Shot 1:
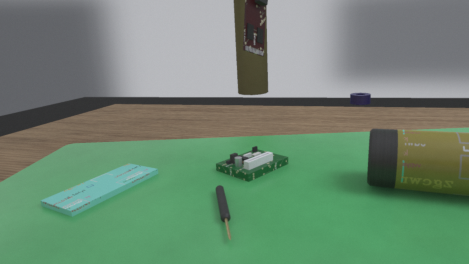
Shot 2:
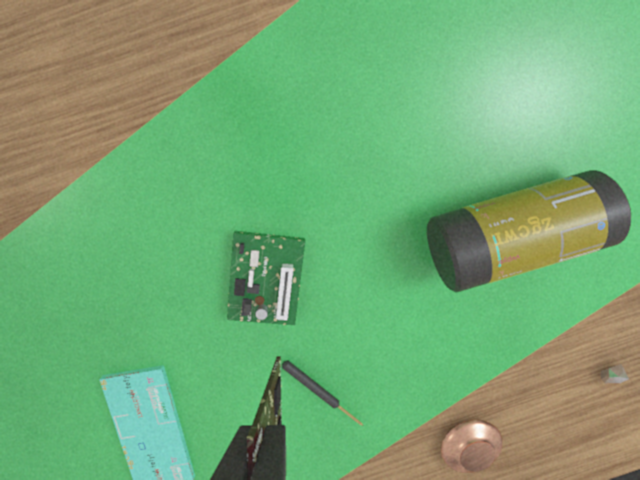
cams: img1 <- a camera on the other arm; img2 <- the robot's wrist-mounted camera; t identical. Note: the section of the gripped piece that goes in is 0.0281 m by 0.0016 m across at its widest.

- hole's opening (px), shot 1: (258, 156)
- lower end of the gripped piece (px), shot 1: (253, 53)
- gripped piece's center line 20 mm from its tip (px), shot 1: (254, 29)
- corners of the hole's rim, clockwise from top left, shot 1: (246, 160), (268, 152), (269, 153), (248, 161)
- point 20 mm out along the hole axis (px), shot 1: (257, 135)
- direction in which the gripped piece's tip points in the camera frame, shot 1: [-0.04, 1.00, 0.02]
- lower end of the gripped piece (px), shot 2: (279, 393)
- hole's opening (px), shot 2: (284, 294)
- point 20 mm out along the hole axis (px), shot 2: (284, 308)
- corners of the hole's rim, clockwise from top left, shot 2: (285, 271), (288, 271), (283, 316), (280, 316)
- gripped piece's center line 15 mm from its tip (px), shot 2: (274, 411)
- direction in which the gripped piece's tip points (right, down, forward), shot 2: [0.00, -0.03, 1.00]
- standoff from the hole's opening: 91.6 mm
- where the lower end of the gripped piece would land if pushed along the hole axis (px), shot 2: (283, 295)
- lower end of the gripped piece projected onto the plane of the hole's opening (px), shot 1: (257, 156)
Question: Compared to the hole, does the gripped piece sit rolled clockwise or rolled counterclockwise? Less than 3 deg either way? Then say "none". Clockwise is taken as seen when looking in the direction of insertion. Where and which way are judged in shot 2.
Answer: counterclockwise
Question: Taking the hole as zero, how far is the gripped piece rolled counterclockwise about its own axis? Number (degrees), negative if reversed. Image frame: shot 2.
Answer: +8
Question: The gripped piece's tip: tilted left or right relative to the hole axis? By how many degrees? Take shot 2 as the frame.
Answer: 5 deg right
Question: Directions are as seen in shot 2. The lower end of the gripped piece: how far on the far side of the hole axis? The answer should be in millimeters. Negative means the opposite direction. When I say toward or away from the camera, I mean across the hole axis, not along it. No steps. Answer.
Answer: +0.7
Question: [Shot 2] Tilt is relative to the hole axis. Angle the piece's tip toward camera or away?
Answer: toward
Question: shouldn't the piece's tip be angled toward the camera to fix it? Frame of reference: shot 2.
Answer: yes
